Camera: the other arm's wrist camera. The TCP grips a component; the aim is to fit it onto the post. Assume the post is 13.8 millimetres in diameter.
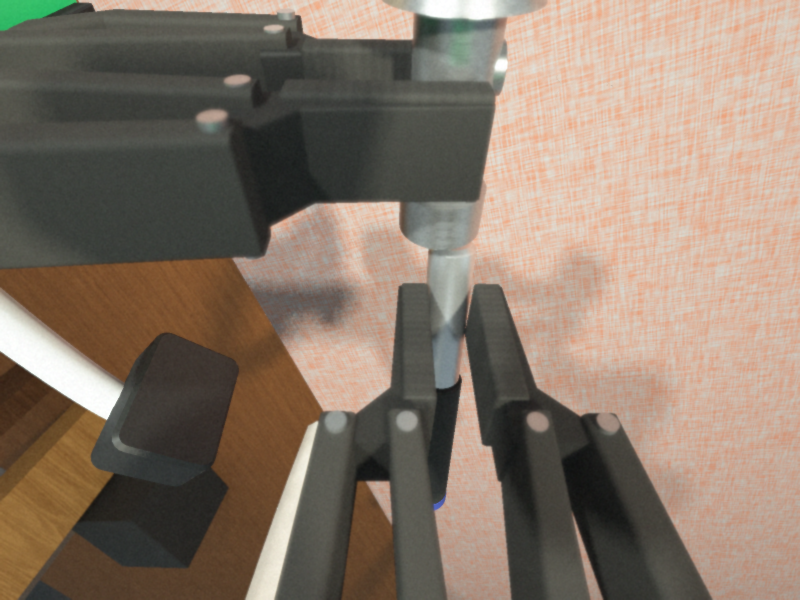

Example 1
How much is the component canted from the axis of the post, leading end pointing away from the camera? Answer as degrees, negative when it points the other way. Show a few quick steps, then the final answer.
If it were straight, the component would be seen about 66° from end-on
It's seen about 53° from end-on
Its rear end leans 66 - 53 = 13° towards the camera, so its leading end points away from the camera
Final answer: 13

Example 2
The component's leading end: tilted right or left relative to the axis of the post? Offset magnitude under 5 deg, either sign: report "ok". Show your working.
Leading end at [438, 224]
30 mm back along its center line: [449, 117]
If it were straight, that would be at [447, 109]
The difference has a component of 3.1 px right
At about 4.29 px/mm, that's 3.1 / 4.29 = 0.7 mm
Its rear end leans asin(0.7 / 30) = 1° that way, so its leading end points left
Final answer: ok

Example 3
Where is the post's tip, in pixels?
[452, 241]

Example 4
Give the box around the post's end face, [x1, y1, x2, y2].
[434, 233, 471, 250]

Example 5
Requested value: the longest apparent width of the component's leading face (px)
80 px

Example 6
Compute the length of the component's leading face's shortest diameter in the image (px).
48 px

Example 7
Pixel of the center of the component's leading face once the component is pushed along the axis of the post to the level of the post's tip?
[437, 241]
